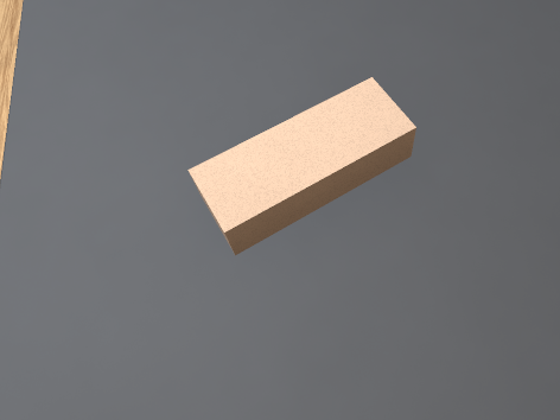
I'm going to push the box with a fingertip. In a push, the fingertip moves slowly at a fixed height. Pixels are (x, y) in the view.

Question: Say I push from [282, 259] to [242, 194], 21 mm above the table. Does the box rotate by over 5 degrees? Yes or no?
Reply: Yes
